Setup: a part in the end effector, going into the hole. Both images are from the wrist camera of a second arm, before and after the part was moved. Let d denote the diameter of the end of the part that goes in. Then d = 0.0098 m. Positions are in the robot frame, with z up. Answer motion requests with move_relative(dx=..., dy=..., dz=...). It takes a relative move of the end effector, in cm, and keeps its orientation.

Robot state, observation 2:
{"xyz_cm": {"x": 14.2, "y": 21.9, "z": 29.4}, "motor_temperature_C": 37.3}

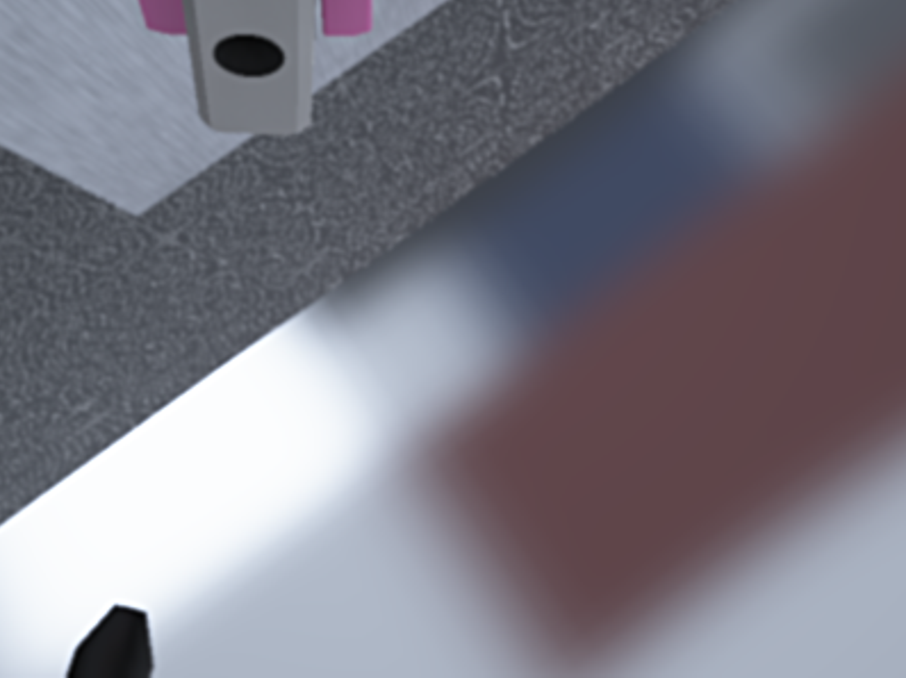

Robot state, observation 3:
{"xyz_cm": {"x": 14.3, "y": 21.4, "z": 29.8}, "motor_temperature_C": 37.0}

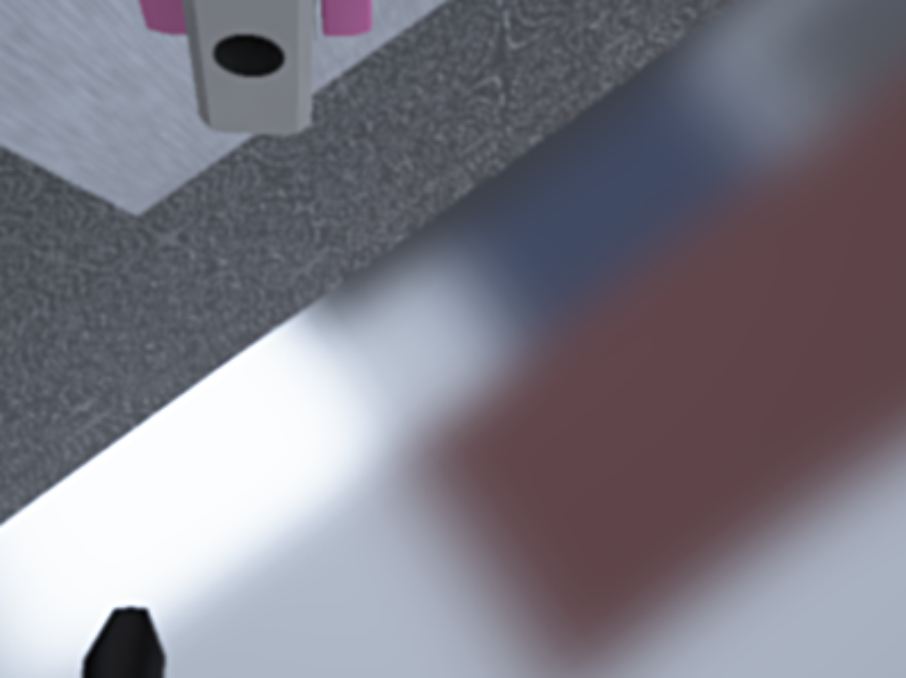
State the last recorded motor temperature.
37.0 C
